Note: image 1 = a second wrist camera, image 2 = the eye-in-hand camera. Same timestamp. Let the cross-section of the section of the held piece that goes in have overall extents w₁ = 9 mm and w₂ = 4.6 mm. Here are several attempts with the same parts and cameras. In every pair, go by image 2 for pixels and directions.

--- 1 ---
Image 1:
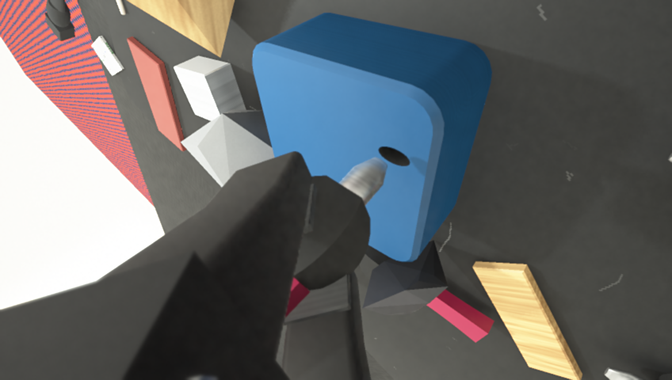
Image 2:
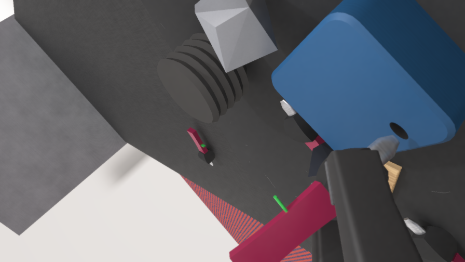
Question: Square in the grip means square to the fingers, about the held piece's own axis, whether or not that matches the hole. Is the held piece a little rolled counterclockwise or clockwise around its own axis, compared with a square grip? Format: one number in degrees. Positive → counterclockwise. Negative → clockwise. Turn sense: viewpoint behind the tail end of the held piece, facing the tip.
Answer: -22
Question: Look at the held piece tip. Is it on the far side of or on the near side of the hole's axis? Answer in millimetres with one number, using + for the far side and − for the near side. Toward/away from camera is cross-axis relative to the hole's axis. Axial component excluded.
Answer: -2
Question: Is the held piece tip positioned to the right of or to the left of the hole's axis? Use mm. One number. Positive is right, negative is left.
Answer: 1
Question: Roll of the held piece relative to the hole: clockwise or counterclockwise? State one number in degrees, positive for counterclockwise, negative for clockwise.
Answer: 1
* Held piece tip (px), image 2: (395, 139)
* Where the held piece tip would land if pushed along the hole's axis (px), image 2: (402, 129)

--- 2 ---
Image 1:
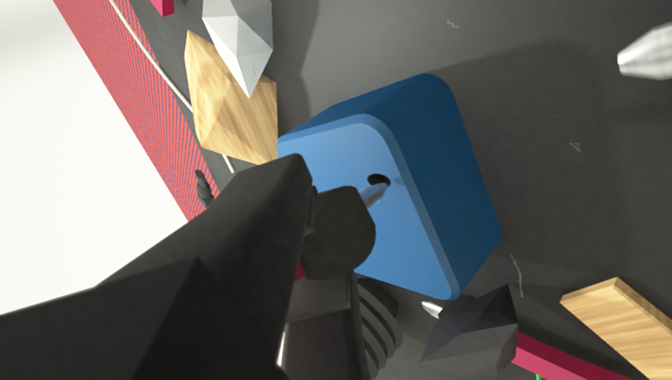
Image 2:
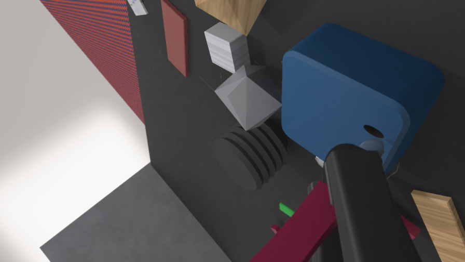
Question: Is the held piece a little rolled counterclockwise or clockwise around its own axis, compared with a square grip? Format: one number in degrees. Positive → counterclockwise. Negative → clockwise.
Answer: 18
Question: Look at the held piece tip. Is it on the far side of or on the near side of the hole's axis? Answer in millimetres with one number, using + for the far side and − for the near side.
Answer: -1
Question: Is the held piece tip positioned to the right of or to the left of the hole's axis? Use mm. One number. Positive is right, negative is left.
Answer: 4
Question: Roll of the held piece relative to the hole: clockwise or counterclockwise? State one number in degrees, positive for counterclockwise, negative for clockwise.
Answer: 8
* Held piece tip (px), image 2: (378, 141)
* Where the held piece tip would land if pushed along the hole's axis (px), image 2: (382, 136)

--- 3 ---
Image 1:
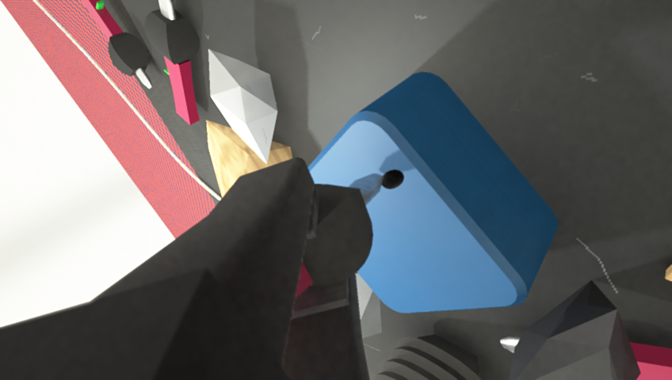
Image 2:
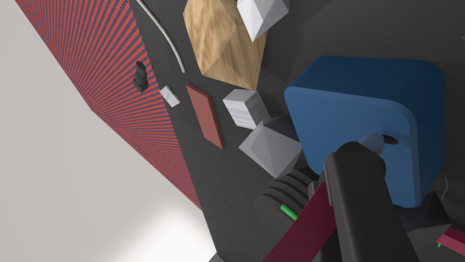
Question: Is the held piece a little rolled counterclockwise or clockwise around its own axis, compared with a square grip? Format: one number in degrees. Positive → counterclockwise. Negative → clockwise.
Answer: 0
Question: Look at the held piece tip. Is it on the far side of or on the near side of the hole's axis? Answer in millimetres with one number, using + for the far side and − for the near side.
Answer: -2
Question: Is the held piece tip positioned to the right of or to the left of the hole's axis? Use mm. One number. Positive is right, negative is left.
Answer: -3
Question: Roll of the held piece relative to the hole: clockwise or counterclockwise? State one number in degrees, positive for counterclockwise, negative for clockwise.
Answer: -32
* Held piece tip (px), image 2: (379, 135)
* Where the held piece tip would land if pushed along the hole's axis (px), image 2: (381, 132)

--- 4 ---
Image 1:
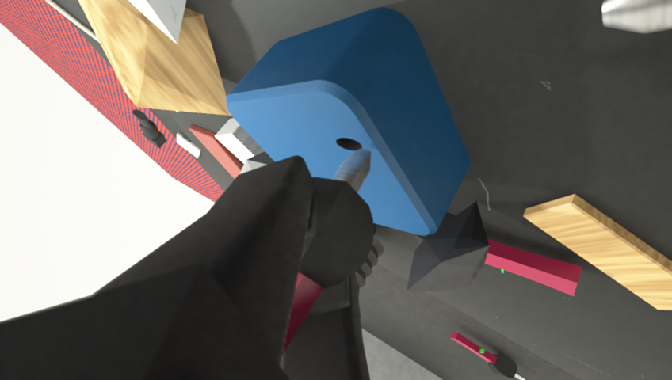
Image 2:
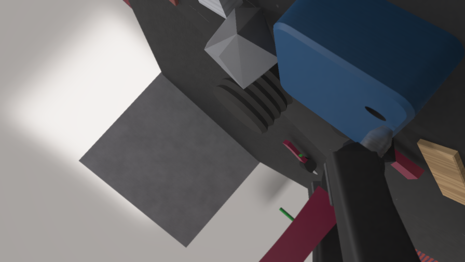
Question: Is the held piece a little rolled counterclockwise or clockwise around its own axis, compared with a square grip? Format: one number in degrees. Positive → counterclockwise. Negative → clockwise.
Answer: 0
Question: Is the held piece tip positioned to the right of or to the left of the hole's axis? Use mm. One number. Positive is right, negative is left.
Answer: 7
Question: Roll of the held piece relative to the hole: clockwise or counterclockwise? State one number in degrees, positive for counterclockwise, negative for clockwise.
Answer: 0
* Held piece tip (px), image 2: (388, 128)
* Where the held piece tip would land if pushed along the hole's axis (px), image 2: (391, 124)

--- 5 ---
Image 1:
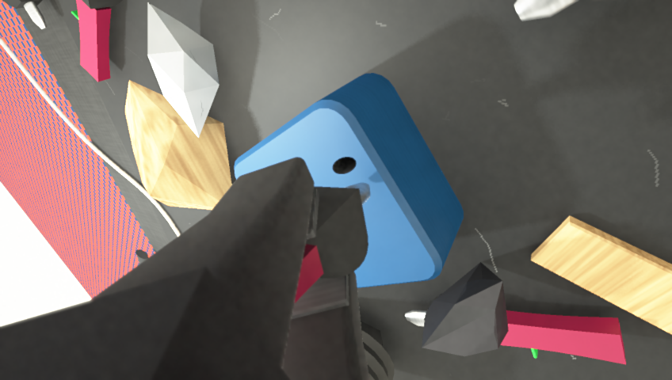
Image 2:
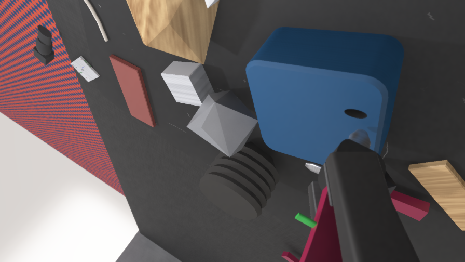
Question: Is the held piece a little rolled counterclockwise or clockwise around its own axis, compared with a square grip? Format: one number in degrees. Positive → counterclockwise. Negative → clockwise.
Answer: -5
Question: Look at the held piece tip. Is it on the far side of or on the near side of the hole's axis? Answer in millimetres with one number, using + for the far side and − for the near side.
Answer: 6
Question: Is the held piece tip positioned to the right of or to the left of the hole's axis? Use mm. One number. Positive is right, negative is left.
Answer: 5
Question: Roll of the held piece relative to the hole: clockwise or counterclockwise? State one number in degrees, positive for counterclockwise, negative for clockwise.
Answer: -23
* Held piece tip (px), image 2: (362, 131)
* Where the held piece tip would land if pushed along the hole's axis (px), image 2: (364, 127)

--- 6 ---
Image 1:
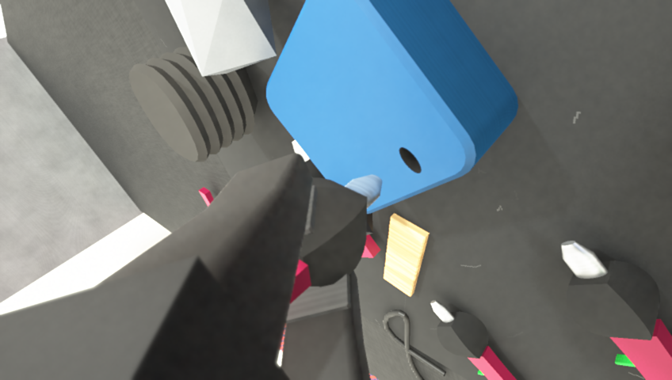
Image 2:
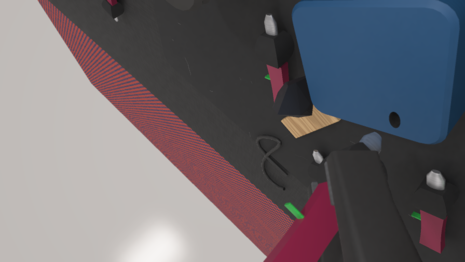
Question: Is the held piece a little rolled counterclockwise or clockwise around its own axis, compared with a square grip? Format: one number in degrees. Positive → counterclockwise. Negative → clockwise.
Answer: -20
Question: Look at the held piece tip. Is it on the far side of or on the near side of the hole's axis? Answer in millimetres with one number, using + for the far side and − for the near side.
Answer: -2
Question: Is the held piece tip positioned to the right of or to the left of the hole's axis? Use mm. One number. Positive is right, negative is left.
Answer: -1
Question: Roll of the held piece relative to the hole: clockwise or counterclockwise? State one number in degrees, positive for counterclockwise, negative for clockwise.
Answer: 42
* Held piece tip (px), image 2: (377, 135)
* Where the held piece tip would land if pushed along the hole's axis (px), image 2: (394, 115)
